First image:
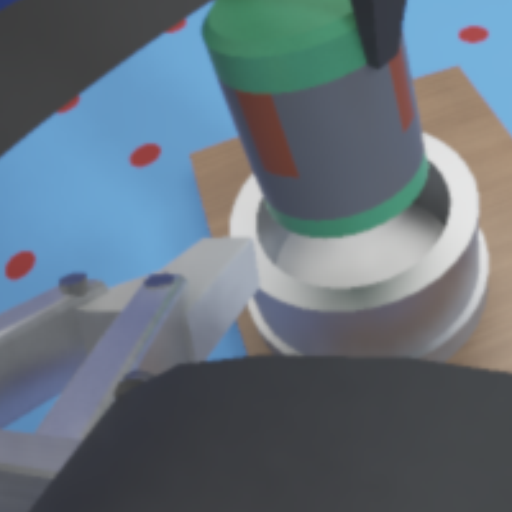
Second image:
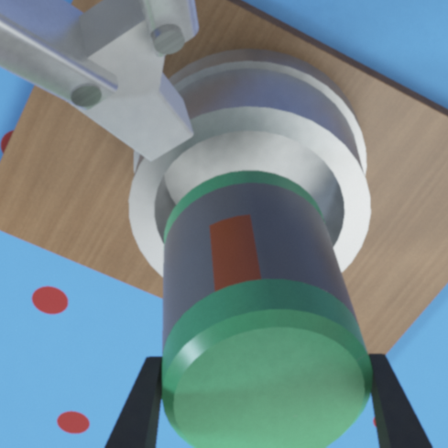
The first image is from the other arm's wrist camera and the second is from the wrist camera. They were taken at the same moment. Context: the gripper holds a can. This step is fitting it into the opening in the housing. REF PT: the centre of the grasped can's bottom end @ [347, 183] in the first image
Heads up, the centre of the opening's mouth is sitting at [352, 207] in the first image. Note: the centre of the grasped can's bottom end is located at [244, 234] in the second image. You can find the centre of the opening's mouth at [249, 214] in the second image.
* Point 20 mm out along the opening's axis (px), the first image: [339, 143]
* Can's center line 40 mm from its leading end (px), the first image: [303, 29]
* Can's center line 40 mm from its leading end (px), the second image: [264, 364]
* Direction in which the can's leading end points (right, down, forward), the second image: [-0.09, -0.45, 0.89]
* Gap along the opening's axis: 9.2 mm
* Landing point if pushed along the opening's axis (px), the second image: [244, 212]
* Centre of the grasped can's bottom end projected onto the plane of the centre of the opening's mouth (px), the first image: [353, 211]
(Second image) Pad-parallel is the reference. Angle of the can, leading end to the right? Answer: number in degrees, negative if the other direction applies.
-6
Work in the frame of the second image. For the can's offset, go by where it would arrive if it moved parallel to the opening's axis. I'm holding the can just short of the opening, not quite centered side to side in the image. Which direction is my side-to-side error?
Leftward.
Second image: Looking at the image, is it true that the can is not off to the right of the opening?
Yes
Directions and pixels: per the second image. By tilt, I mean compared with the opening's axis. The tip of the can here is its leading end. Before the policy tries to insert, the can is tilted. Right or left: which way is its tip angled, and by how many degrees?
Left, 6 degrees
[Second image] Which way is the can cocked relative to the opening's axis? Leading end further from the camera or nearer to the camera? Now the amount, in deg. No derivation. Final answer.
0°
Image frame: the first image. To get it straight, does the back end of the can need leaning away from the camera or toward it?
Toward the camera
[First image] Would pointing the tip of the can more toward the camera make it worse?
Yes
